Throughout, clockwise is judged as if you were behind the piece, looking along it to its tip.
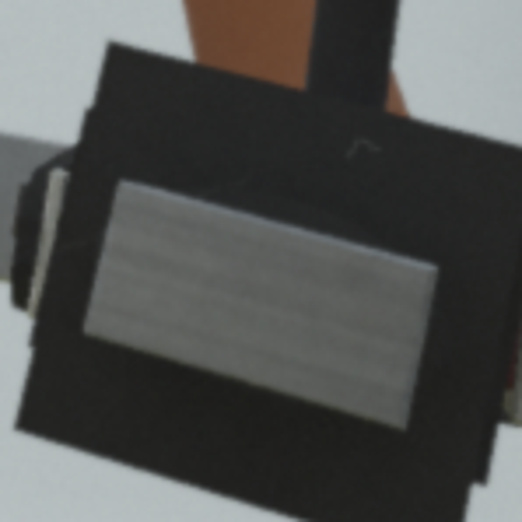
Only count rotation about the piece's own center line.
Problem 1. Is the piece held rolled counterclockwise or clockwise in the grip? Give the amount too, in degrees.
Counterclockwise, 4 degrees
